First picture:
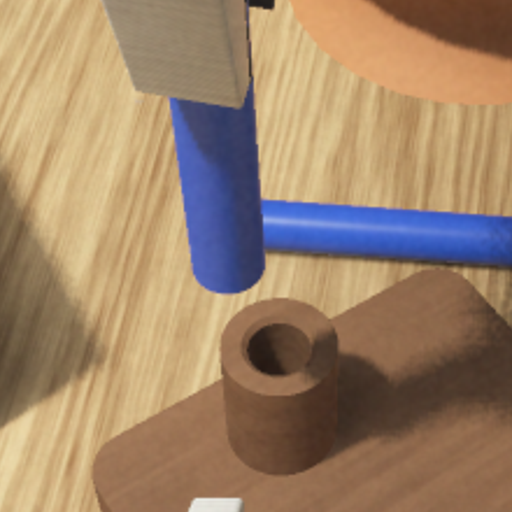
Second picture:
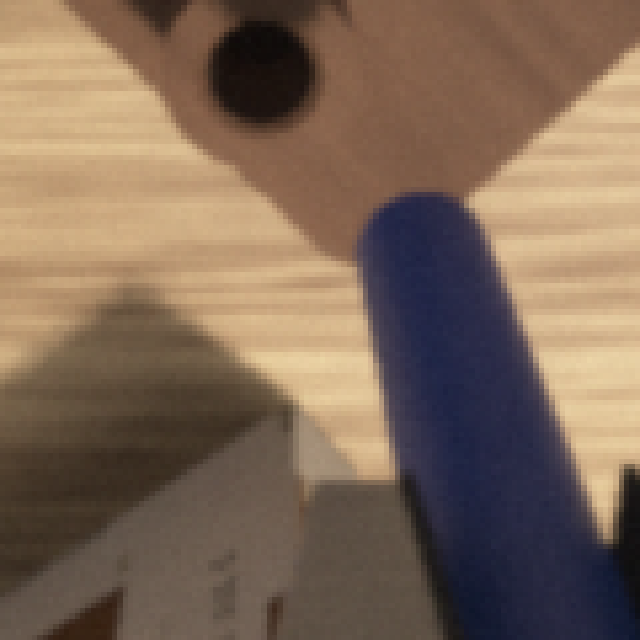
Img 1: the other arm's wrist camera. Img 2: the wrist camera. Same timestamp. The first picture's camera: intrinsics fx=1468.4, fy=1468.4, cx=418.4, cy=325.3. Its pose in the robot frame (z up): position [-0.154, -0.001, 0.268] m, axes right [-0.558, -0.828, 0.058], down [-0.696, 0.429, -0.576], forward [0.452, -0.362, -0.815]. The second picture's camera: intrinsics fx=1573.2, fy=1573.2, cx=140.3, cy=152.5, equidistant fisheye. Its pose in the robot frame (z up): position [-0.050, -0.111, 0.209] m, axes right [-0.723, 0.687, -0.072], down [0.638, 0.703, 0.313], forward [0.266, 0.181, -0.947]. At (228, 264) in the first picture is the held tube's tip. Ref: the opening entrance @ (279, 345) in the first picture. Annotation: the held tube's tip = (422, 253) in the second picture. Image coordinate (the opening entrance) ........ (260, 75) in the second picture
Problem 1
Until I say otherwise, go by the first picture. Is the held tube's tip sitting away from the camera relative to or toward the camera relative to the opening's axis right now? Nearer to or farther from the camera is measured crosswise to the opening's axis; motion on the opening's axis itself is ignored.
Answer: Toward

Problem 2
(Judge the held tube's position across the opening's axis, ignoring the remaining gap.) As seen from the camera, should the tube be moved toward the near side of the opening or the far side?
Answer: far
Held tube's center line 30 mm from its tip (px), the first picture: (215, 137)
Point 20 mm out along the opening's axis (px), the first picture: (276, 281)
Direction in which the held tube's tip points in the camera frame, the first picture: [-0.05, 0.56, 0.83]
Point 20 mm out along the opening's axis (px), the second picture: (260, 129)
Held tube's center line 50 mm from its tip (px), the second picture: (516, 585)
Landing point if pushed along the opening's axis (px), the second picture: (385, 113)
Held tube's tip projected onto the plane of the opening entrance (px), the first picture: (239, 404)
